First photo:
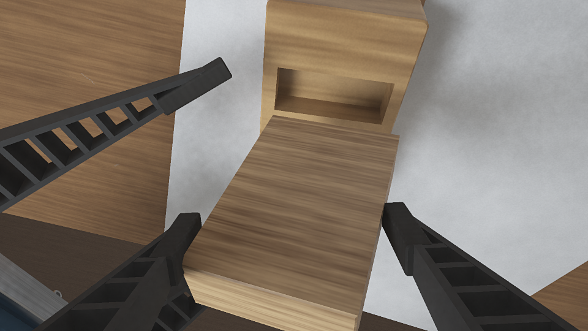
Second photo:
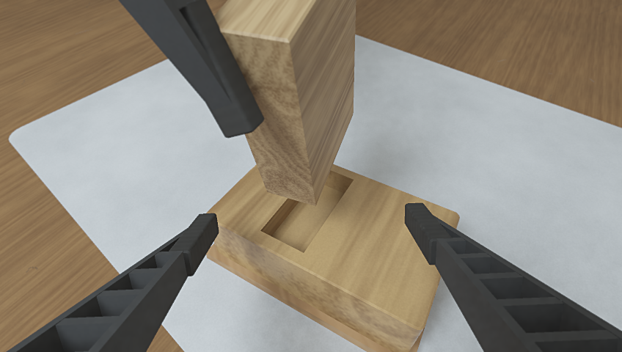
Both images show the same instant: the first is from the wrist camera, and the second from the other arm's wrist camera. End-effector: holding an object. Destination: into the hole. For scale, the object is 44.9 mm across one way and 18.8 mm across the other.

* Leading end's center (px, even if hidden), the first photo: (333, 144)
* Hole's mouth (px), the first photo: (331, 97)
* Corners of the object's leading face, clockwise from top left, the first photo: (274, 115), (398, 135), (392, 174), (278, 152)
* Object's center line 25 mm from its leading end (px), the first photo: (313, 193)
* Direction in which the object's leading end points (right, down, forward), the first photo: [0.32, -0.65, 0.68]
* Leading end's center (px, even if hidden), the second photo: (313, 151)
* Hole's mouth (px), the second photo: (310, 203)
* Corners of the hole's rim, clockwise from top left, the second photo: (316, 164), (353, 179), (303, 252), (260, 230)
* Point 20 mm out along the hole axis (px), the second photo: (311, 171)
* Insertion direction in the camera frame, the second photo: [-0.02, 0.72, 0.70]
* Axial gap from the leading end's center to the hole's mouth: 29.8 mm
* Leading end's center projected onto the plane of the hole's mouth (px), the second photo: (311, 201)
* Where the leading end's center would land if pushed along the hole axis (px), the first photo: (334, 97)
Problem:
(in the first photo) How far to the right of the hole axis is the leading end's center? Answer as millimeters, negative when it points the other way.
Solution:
1.2
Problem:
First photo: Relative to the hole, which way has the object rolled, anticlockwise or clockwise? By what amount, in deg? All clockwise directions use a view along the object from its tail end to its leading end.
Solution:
9° anticlockwise
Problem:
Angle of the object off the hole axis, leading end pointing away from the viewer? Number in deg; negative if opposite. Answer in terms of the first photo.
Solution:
1
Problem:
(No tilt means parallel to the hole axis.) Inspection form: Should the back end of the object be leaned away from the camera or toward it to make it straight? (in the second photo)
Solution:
The back end should be leaned 12° away from the camera.
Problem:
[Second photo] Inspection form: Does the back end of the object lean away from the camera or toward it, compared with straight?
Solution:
The back end leans 12° toward the camera.
